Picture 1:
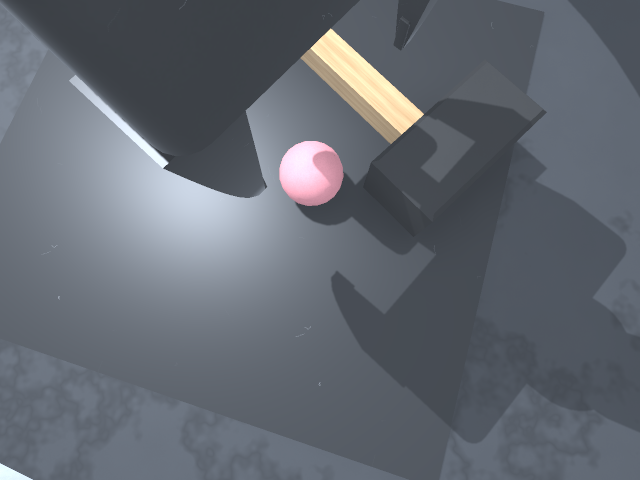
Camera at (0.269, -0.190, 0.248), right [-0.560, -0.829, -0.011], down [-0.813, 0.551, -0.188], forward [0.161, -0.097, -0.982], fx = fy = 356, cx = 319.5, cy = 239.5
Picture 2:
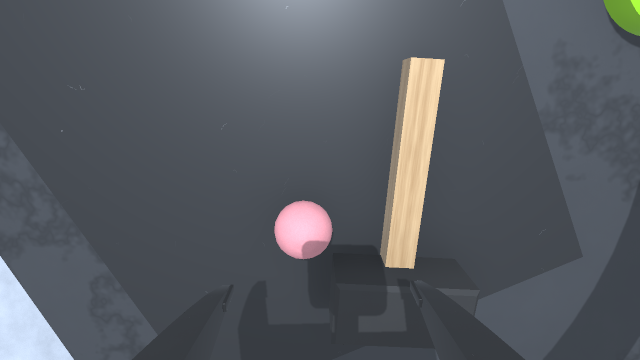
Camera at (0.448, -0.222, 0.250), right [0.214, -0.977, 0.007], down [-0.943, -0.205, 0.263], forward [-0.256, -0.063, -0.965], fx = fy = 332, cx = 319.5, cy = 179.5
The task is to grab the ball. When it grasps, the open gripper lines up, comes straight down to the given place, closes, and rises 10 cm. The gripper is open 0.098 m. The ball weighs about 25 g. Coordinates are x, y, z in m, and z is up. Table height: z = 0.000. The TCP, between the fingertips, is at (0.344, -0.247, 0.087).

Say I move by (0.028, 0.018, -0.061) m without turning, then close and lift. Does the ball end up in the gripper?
No
